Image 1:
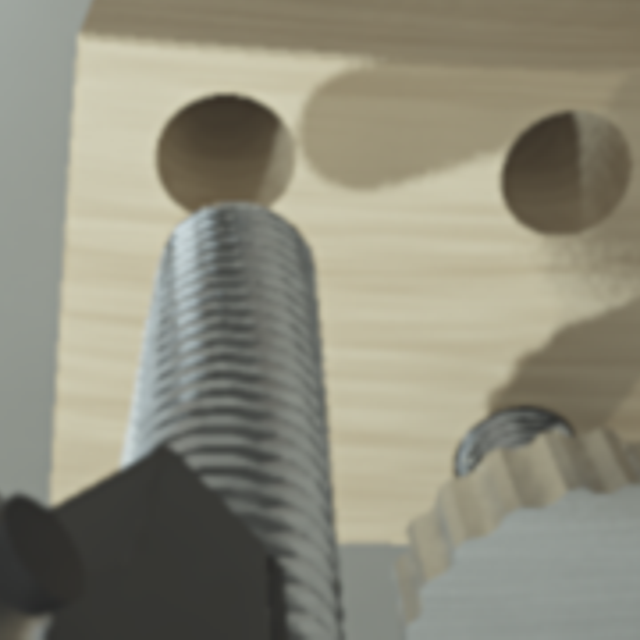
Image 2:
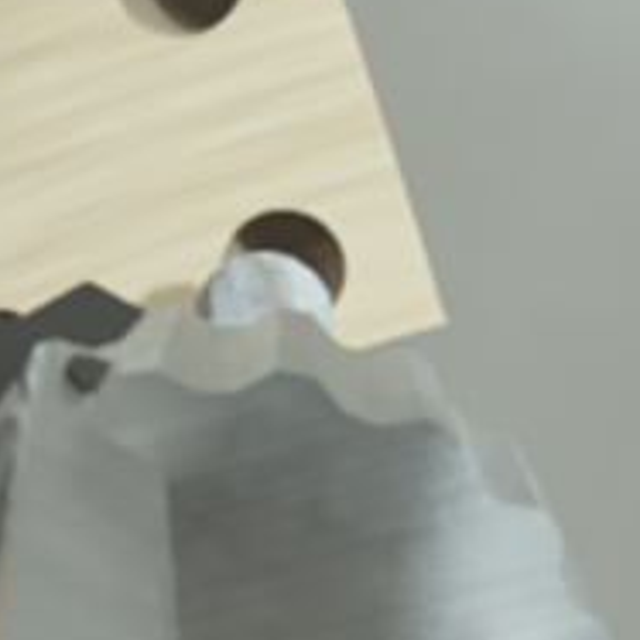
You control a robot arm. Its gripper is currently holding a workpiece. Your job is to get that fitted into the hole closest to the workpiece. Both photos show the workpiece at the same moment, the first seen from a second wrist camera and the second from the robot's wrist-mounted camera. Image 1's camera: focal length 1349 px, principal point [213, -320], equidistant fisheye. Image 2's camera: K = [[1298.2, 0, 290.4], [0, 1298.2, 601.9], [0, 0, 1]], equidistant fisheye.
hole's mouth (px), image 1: [225, 158]
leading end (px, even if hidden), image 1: [236, 269]
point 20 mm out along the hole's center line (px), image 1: [227, 223]
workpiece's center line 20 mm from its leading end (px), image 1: [232, 368]
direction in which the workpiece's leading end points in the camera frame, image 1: [0.04, -0.02, 1.00]
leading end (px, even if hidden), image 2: [263, 319]
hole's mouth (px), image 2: [283, 269]
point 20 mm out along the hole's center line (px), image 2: [278, 307]
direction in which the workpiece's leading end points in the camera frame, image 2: [0.00, -0.43, 0.90]
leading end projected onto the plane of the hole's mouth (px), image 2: [273, 263]
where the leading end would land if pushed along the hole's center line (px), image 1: [233, 169]
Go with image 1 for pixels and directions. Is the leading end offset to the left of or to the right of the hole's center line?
right
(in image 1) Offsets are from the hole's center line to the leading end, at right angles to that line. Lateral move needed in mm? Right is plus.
-0.9 mm
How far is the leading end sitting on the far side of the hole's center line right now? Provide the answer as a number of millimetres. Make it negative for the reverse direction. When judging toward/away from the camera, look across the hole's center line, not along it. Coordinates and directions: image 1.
1.4
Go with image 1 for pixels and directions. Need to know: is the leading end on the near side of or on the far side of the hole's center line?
far side
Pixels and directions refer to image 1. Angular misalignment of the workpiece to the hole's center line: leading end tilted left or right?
right
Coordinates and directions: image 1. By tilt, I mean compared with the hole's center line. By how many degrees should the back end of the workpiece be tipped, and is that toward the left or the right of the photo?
2.1°, toward the right.
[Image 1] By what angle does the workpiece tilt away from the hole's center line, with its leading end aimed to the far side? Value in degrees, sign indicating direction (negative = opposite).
-1.3
